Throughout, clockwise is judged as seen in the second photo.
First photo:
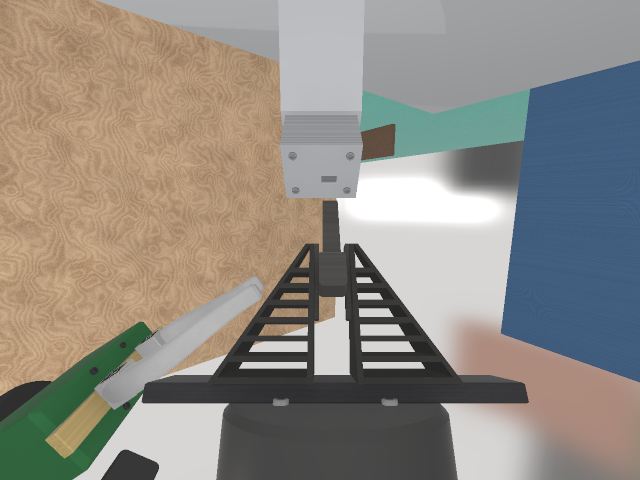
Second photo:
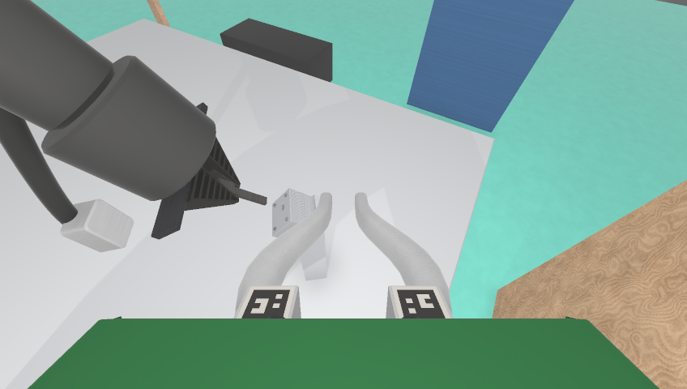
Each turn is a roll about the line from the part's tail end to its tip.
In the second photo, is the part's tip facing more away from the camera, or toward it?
away
